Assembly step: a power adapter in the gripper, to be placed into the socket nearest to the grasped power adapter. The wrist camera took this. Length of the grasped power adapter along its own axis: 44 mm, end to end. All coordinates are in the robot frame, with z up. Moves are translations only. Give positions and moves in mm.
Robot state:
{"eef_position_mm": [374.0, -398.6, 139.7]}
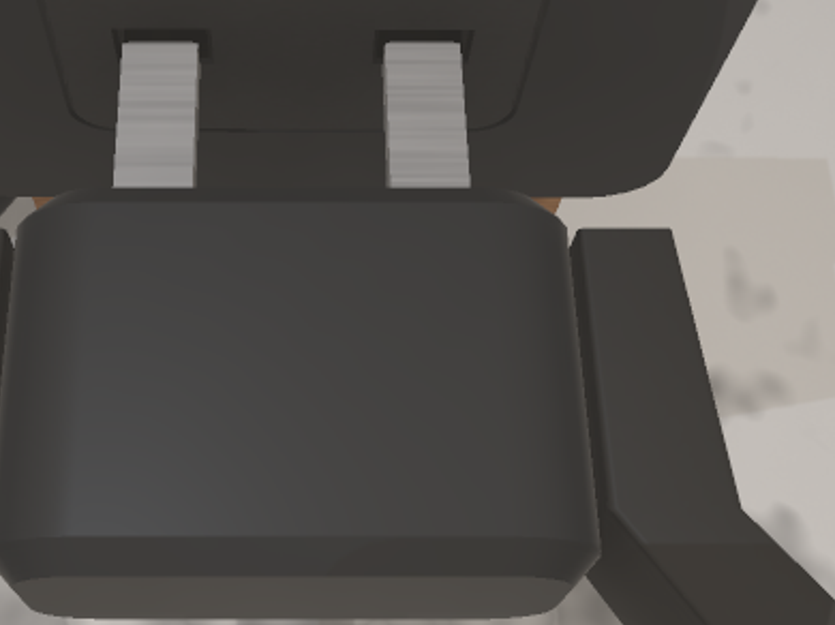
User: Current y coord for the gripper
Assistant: -398.6
